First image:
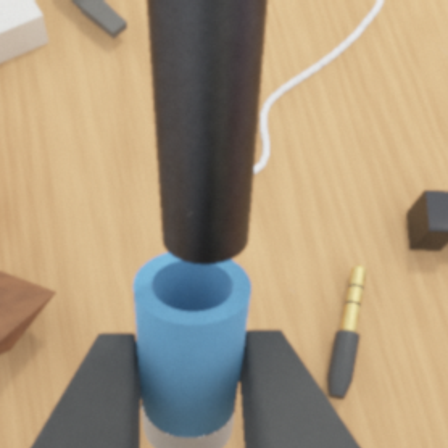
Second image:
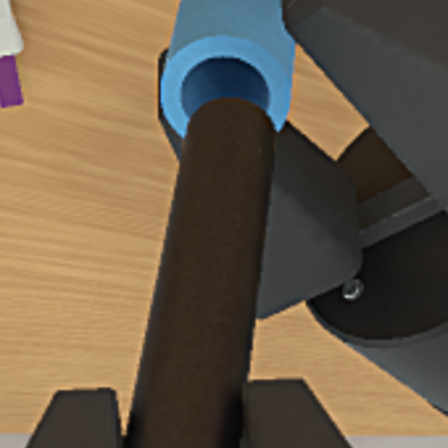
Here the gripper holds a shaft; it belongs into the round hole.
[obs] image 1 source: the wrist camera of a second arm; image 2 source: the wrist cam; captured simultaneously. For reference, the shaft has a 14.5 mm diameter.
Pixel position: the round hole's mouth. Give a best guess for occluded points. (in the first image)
[192, 284]
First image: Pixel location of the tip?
[205, 237]
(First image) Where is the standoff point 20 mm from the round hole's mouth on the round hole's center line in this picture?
[195, 181]
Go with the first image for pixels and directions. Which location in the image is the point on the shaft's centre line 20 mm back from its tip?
[206, 115]
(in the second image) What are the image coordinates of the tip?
[231, 136]
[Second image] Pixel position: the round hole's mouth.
[224, 98]
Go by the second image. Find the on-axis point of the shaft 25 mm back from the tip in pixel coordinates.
[213, 251]
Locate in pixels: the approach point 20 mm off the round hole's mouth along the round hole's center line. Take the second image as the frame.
[212, 176]
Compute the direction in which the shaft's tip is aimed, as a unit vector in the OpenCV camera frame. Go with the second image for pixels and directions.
[0.13, -0.84, 0.52]
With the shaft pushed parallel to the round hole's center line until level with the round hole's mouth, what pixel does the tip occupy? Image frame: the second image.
[237, 96]
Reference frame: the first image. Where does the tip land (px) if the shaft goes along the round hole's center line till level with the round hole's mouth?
[202, 287]
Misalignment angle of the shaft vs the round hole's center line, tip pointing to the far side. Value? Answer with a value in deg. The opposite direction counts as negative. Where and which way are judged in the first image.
+1.8
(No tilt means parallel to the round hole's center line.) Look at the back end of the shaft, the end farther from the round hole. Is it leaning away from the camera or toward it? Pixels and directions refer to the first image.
Toward it
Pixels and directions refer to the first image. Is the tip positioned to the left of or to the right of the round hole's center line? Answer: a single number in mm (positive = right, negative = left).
+2
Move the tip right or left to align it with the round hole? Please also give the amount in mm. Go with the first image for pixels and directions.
2 mm left
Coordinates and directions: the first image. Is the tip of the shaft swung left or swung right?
It's swung right.
